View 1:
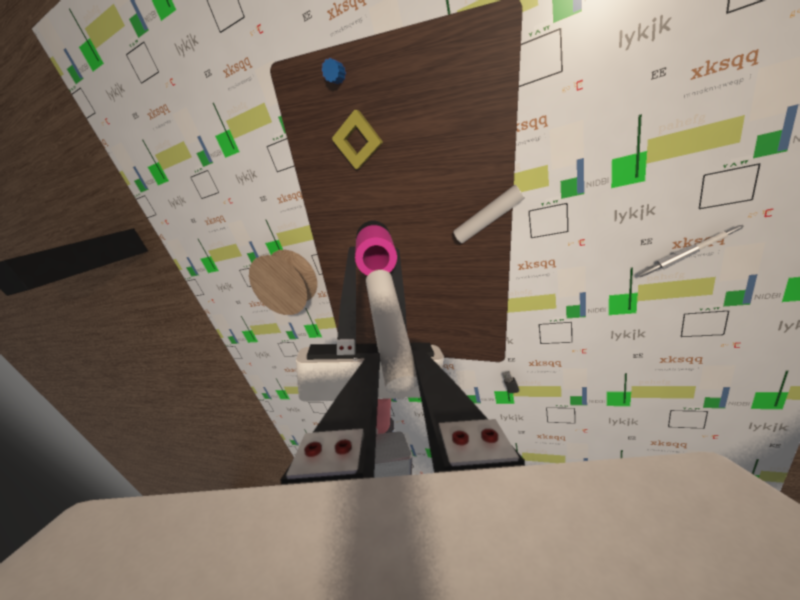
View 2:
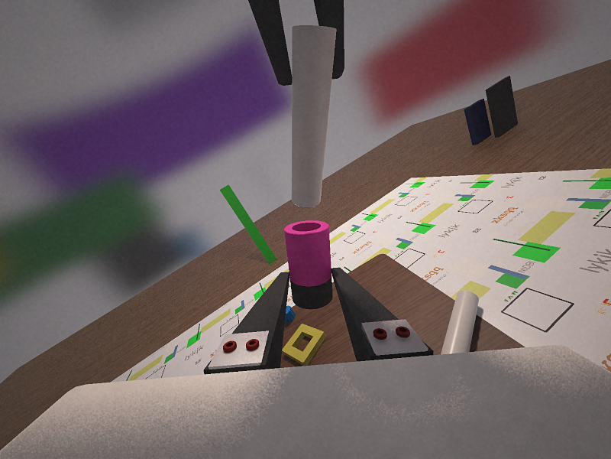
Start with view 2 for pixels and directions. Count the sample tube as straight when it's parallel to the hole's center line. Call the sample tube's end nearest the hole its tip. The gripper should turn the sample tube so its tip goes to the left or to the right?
So the tip goes to the right.
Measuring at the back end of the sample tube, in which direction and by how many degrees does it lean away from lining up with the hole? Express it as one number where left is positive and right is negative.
-7°
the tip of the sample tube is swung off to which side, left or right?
left
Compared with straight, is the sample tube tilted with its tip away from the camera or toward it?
It's tilted with its tip away from the camera.
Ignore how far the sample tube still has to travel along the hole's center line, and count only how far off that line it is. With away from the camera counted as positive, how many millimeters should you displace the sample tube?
9.2 mm
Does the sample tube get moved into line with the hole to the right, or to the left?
left
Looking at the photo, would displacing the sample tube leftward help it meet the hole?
Yes
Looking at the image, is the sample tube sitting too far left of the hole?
No
